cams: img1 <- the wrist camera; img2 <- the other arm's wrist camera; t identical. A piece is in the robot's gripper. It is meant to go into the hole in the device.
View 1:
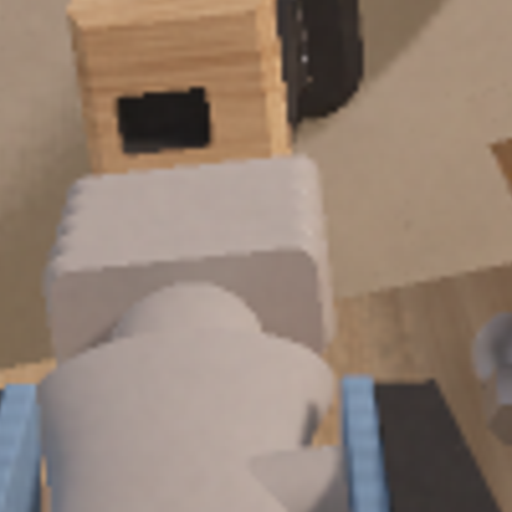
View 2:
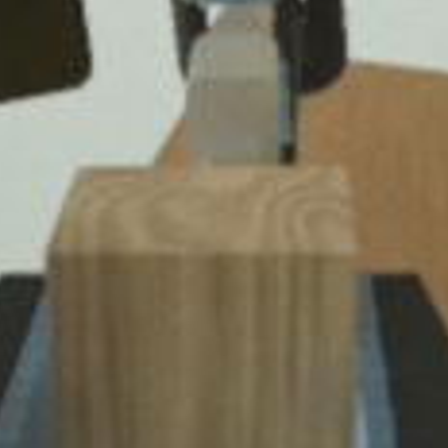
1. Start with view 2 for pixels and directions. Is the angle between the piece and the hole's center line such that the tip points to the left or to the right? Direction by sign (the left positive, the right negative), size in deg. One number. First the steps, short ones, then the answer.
Tip at (232, 193)
50 mm back along its center line: (239, 37)
If it were straight, that would be at (245, 37)
The difference has a component of 6.0 px to the left
At about 6.12 px/mm, that's 6.0 / 6.12 = 1.0 mm
Its rear end leans asin(1.0 / 50) = 1° that way, so its tip points to the right
So: -1
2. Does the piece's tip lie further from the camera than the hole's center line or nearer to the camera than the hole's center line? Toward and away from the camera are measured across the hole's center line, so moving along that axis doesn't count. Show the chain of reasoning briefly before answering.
View 2: tip at (232, 193), hole at (224, 244)
View 1: tip at (199, 194), hole at (164, 121)
Let g be the gap along the axis, d the offset away from view 2's camera, and s the offset to the right in view 2
s ≈ 0.4 mm
In view 2 it looks 5.6 mm out along the axis: 0.53 g - 0.85 d = 5.6
In view 1 it looks 4.5 mm across the axis (right is positive): 0.94 d + 0.35 s = 4.5
Solving: g = 18.0 mm, d = 4.6 mm
So: Further
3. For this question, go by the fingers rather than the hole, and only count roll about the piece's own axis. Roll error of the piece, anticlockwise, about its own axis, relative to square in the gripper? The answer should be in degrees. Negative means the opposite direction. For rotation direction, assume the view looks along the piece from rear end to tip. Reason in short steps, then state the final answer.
Across its tip, its midline runs from (206, 193) to (258, 193)
Square in the fingers, that would run from (206, 196) to (258, 191)
So it's rolled about 5° anticlockwise
So: 5
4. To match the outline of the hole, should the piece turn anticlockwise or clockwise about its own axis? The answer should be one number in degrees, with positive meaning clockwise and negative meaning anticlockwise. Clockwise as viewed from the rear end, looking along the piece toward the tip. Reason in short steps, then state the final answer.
Across its tip, its midline runs from (206, 193) to (258, 193)
Matched to the hole, that would run from (206, 193) to (258, 193)
So it's rolled about 0°
So: 0
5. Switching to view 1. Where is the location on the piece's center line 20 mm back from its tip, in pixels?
(190, 302)
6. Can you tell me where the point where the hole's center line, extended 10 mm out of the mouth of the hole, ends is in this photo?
(158, 162)
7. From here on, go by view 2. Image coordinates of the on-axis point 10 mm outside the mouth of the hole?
(228, 192)
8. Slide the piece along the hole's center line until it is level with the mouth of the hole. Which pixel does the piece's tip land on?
(224, 288)
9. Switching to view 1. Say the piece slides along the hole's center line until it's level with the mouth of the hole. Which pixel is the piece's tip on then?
(206, 117)
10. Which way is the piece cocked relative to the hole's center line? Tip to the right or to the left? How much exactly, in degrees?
0°
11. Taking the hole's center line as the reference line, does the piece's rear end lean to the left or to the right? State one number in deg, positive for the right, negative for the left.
0
